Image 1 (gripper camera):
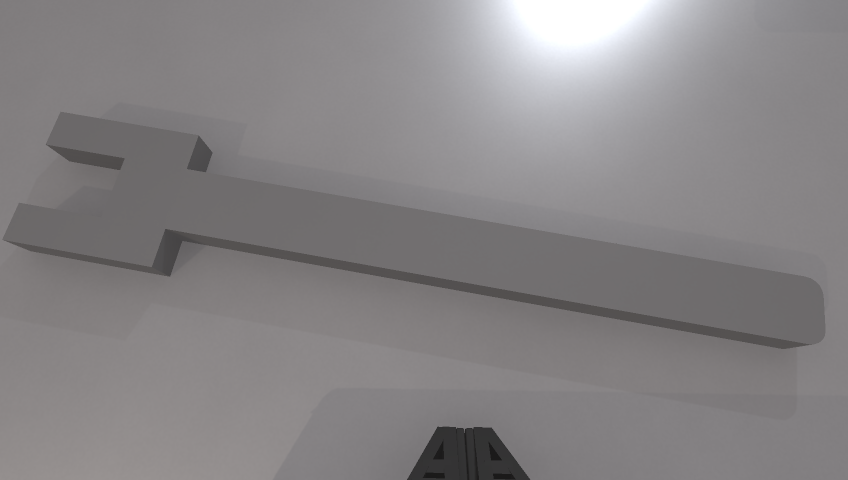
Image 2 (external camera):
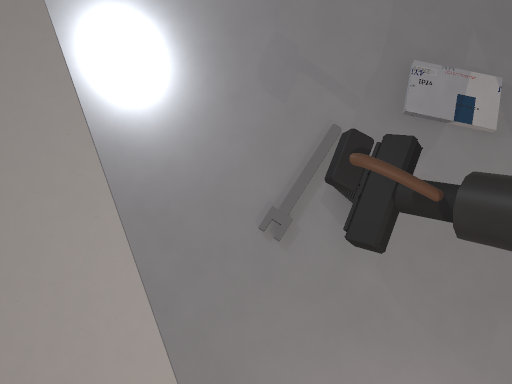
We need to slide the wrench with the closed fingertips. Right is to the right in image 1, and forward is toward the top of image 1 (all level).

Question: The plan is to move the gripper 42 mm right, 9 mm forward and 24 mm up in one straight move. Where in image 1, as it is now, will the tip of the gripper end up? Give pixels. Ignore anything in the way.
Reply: (708, 389)

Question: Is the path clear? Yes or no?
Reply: Yes
